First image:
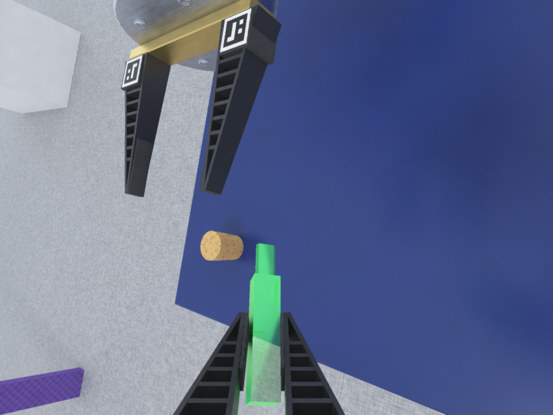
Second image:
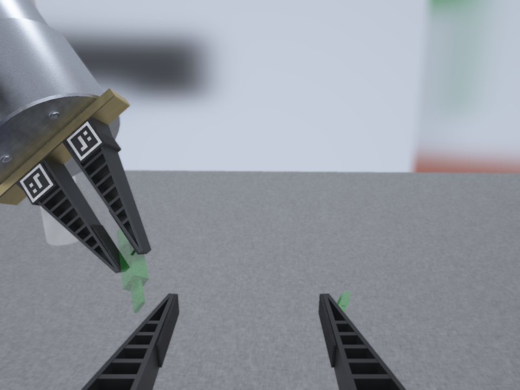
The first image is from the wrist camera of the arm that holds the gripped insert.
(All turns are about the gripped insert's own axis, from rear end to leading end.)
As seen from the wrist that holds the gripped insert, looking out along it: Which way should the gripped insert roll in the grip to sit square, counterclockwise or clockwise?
Counterclockwise
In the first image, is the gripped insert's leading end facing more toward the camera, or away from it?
Away
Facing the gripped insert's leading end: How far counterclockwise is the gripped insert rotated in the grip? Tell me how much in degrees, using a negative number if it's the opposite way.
16
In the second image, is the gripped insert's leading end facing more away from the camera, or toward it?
Toward
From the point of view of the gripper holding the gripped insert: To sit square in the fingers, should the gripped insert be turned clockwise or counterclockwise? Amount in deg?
16° counterclockwise
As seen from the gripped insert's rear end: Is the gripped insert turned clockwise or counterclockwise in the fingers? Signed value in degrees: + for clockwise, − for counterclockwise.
16
